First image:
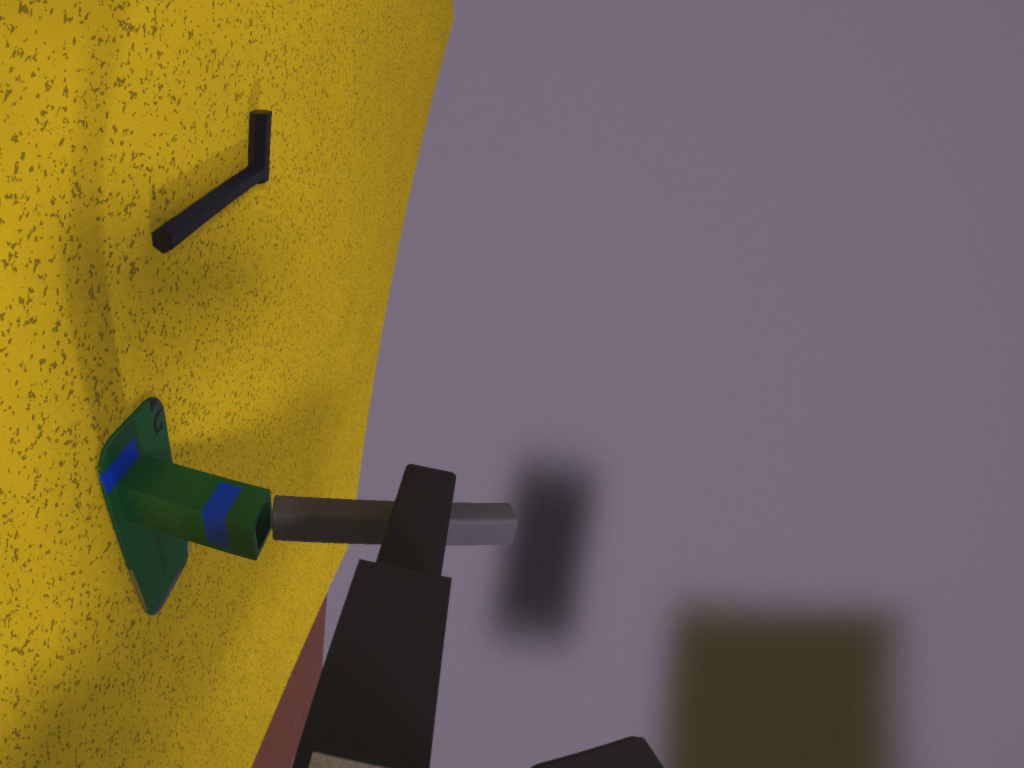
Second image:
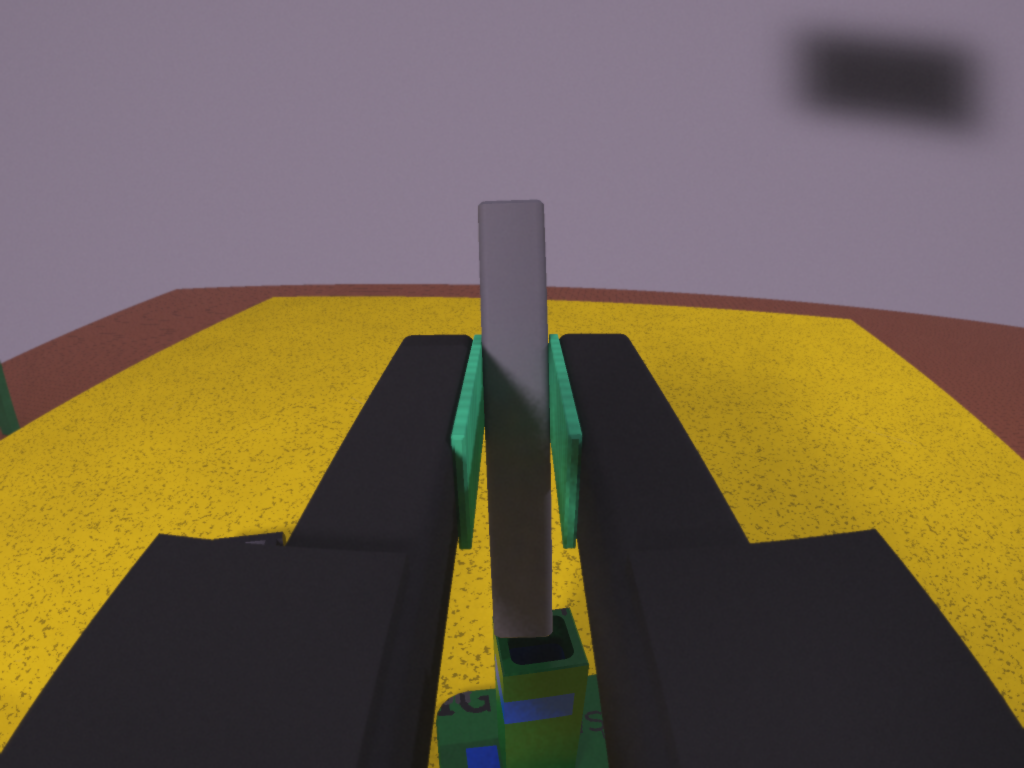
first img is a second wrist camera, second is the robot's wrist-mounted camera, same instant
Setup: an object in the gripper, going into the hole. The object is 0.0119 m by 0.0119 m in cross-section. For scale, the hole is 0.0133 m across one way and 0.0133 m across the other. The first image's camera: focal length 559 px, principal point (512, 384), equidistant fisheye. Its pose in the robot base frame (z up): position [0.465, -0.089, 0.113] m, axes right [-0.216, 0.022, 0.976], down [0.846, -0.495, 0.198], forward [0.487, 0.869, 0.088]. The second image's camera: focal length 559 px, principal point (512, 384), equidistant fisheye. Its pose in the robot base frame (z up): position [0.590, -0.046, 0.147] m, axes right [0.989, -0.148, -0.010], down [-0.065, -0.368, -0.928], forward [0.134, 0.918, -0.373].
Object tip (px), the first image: (273, 517)
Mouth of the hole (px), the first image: (263, 525)
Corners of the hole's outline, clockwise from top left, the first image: (268, 498), (271, 525), (258, 552), (255, 525)
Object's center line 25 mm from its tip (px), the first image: (345, 521)
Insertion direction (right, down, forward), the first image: [-0.98, -0.20, -0.09]
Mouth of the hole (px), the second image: (538, 639)
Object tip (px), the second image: (523, 624)
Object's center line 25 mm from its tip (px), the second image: (520, 516)
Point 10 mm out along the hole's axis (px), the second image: (539, 606)
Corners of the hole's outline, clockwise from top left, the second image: (503, 621), (562, 614), (576, 657), (512, 666)
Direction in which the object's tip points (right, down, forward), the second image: [0.03, 0.99, 0.11]
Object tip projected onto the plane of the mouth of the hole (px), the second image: (523, 634)
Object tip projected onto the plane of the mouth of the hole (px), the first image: (264, 515)

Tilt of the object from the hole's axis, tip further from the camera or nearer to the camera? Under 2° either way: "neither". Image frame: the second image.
Nearer

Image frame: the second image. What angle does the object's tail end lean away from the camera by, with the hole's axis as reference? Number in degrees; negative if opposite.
+16

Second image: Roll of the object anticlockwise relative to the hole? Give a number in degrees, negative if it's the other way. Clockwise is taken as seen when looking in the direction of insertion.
-9

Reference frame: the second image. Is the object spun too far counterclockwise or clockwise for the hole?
Clockwise

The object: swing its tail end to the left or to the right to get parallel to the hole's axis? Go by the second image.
Right

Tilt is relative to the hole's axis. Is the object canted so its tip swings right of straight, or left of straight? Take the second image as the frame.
Right

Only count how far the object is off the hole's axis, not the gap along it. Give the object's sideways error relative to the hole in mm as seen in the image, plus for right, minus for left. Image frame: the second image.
-3.4 mm

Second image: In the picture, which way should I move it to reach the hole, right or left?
right

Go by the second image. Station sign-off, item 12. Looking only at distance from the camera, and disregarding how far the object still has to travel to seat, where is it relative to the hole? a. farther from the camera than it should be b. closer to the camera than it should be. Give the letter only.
a

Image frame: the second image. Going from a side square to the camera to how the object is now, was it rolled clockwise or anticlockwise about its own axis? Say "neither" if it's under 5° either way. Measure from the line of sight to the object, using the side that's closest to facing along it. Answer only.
neither

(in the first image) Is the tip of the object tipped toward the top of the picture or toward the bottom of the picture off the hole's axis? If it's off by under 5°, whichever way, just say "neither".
Down

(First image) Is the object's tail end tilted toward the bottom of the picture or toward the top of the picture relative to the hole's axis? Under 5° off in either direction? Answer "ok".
Up
